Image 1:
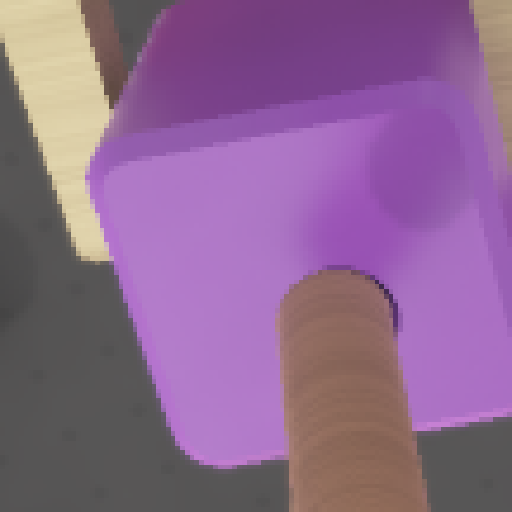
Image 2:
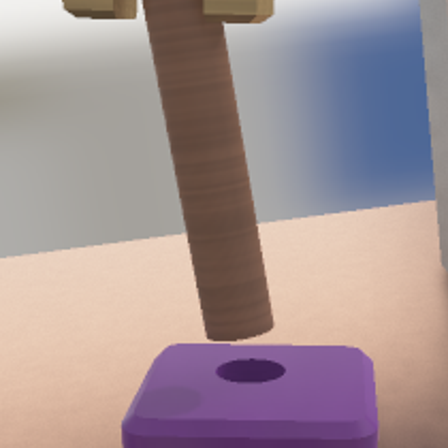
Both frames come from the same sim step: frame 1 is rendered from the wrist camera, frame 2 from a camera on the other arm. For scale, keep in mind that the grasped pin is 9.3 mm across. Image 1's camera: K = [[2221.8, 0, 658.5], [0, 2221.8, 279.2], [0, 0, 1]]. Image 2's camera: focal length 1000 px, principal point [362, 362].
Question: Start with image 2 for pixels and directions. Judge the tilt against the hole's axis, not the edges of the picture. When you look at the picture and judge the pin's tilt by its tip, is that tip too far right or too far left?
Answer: The tip is too far right.

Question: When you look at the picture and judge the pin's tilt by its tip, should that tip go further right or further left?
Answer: The tip should go further left.

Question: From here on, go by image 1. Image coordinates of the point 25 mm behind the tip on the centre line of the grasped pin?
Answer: [357, 488]

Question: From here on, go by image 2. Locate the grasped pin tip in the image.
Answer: [240, 330]

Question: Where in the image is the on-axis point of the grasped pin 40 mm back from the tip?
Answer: [184, 22]

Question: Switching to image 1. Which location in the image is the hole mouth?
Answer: [341, 319]

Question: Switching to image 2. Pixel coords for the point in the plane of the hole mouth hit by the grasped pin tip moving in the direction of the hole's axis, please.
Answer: [241, 379]

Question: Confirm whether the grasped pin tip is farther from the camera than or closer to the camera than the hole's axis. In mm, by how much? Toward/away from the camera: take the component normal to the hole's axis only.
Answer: Closer, 3 mm

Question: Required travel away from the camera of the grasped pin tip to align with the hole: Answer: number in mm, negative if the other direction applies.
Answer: 3

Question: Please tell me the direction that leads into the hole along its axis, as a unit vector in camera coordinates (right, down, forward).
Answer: [-0.03, 0.94, 0.34]

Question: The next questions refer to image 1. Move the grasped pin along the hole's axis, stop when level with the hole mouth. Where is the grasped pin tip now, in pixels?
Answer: [342, 280]

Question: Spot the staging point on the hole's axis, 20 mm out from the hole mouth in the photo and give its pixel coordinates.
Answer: [317, 444]

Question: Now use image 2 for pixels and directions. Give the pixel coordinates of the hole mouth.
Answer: [250, 370]

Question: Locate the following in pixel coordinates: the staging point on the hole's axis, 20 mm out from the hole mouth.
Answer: [248, 231]

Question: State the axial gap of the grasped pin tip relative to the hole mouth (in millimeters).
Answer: 7 mm

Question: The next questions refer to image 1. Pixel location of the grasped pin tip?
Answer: [333, 320]

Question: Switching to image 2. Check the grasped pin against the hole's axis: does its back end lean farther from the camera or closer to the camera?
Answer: Farther

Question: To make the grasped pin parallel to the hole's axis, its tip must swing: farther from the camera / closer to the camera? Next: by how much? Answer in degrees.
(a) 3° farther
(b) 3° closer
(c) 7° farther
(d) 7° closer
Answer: a
